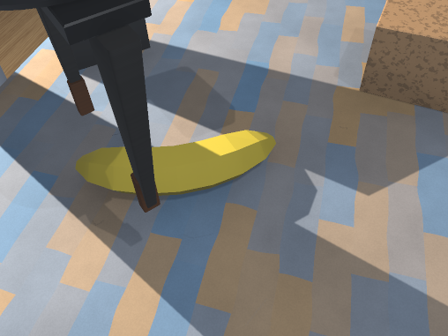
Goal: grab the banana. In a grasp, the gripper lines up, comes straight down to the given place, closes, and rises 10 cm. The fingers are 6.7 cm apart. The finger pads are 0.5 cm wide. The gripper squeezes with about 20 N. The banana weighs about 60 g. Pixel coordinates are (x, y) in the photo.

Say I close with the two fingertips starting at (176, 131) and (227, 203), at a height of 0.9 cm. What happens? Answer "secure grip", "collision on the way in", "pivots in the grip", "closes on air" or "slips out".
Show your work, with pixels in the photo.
Way in: clear.
The fingers overlap it by 1.8 cm from their tips.
Width at the pads: 3.2 cm
Once gripped, the pads press on it about 5° from head-on.
Weight: about 60 g
Center of mass: (177, 164), 1.8 cm horizontally from the middle of where it's gripped
The pads can hold that.
Answer: secure grip
